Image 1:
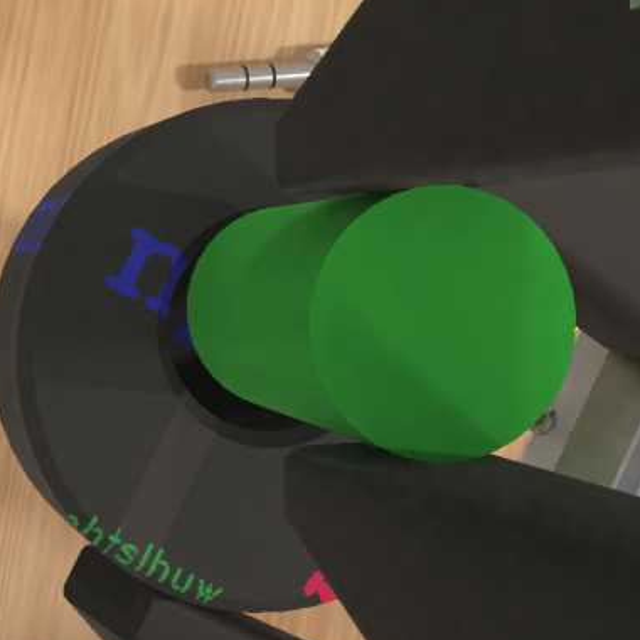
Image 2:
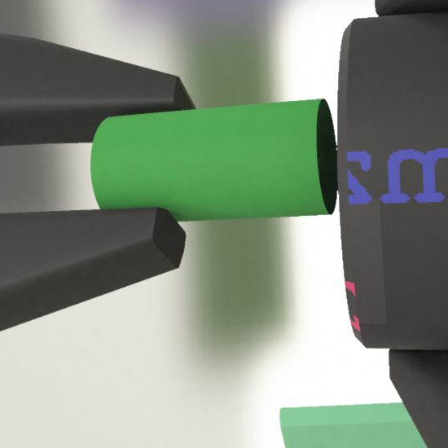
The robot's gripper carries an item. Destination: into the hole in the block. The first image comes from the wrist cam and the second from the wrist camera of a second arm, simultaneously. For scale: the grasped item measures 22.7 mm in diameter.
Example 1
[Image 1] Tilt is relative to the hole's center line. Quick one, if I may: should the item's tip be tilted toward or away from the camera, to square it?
Toward

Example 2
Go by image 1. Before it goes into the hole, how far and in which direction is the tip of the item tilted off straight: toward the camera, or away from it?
3° away from the camera

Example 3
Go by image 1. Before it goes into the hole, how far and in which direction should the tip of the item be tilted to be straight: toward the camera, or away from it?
3° toward the camera

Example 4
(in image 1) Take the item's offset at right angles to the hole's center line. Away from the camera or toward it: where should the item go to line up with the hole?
Away from it

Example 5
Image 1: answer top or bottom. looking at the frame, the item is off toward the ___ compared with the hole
top
